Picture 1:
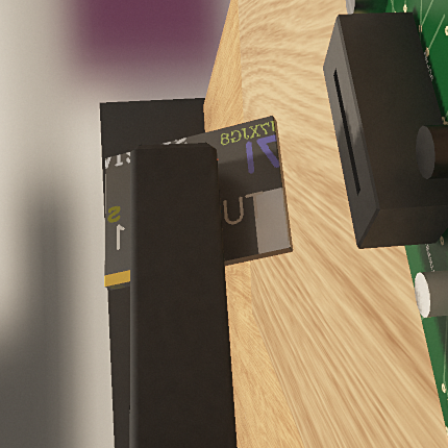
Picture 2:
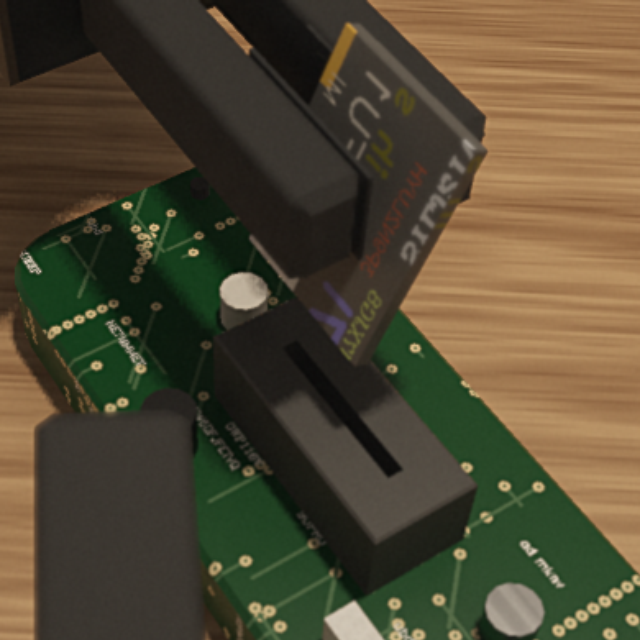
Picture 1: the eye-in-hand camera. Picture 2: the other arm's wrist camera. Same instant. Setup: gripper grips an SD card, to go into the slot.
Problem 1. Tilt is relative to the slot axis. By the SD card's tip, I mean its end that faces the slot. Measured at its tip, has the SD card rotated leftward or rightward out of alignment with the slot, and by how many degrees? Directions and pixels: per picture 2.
Leftward, 19°
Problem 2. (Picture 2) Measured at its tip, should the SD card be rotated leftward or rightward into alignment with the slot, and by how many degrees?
Rightward, 19°
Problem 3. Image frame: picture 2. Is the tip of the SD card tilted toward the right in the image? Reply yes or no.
no
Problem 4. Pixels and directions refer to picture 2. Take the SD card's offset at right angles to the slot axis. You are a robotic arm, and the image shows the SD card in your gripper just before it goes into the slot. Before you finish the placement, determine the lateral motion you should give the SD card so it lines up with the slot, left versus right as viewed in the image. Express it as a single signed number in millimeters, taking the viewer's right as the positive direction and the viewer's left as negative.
+5.5 mm
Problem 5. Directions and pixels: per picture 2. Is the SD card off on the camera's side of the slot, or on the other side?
the other side
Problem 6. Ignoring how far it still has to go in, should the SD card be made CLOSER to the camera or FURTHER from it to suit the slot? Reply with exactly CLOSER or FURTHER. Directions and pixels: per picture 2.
CLOSER
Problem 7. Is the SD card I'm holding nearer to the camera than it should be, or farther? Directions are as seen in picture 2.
It's farther than it should be.
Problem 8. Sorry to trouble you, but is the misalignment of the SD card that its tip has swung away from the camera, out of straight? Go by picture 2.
No
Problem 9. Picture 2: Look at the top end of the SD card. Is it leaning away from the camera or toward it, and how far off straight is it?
Away from the camera, 14 degrees
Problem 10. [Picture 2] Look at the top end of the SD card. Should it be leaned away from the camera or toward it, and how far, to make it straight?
Toward the camera, 14 degrees
